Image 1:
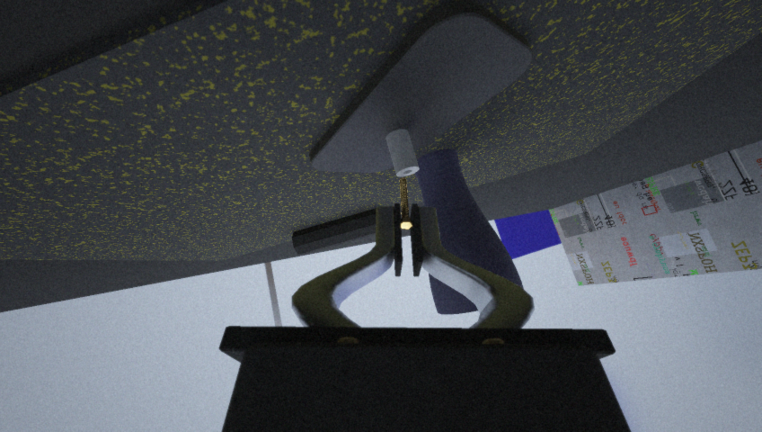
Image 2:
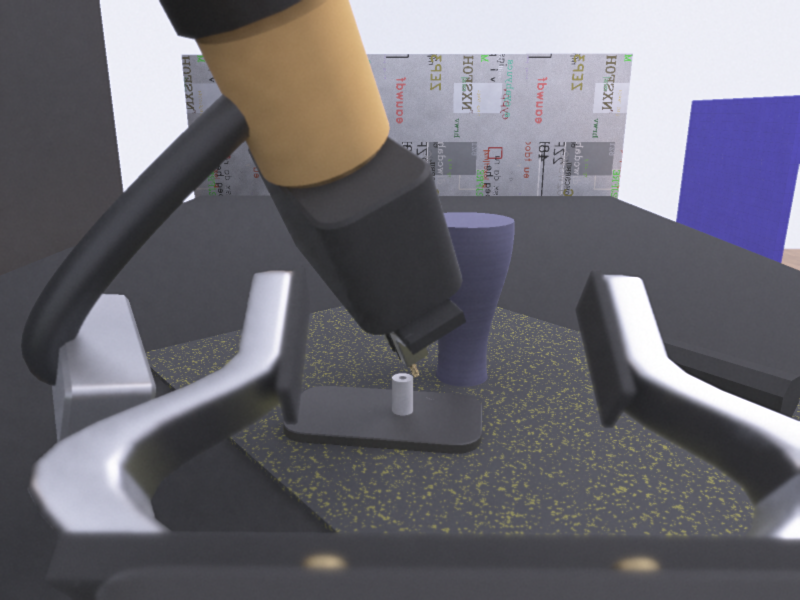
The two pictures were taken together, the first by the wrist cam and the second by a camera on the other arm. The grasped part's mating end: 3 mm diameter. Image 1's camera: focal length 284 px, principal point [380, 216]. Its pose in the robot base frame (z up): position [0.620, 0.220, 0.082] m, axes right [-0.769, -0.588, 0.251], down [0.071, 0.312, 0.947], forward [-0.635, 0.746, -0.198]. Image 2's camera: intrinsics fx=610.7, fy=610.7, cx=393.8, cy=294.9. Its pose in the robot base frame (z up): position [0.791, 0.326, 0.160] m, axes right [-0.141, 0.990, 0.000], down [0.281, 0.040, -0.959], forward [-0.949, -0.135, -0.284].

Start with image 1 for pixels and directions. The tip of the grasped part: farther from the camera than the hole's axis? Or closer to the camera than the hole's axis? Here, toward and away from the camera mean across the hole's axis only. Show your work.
Image 1: tip at [403, 179], hole at [407, 171]
Image 2: tip at [416, 374], hole at [402, 377]
Let g be the gap along the axis, d the offset away from image 1's camera, and s the offset to the right in image 1
s ≈ -2.8 mm
In image 1 it looks 2.6 mm out along the axis: 0.95 g + 0.32 d = 2.6
In image 2 it looks 6.1 mm across the axis (right is positive): 0.76 d - 0.65 s = 6.1
Solving: g = 0.8 mm, d = 5.6 mm
Answer: farther
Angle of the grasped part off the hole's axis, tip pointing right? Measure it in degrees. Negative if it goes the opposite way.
8
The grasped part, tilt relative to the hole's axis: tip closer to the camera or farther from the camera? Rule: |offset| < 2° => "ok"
farther
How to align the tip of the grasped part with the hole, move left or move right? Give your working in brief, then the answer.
Tip at [403, 179], hole at [407, 171]
Gap along the axis ≈ 0.8 mm
Pushed straight in, it lands at [402, 177]
Its miss has a component of 6.7 px left
Scale that way ≈ 2.43 px/mm
Offset = 6.7 / 2.43 = 2.8 mm
Answer: right
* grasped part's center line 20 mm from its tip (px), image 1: [405, 216]
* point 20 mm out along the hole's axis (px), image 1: [421, 219]
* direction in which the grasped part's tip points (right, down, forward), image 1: [0.00, -0.78, 0.62]
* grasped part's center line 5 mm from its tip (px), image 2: [413, 367]
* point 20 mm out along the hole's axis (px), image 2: [402, 336]
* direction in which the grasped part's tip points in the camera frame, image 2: [0.28, 0.71, 0.65]
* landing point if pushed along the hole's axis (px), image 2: [416, 376]
